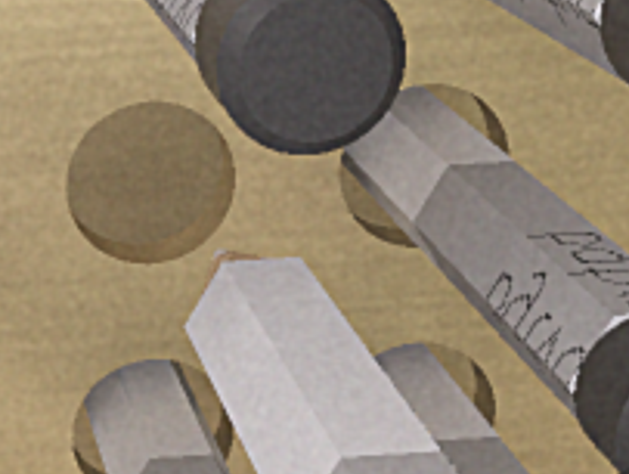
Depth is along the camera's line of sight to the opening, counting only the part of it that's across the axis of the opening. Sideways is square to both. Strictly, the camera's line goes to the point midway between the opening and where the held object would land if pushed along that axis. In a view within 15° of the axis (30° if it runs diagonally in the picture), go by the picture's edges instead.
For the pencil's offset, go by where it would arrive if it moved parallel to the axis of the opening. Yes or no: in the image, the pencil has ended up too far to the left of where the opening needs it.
No
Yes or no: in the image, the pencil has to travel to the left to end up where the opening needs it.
Yes
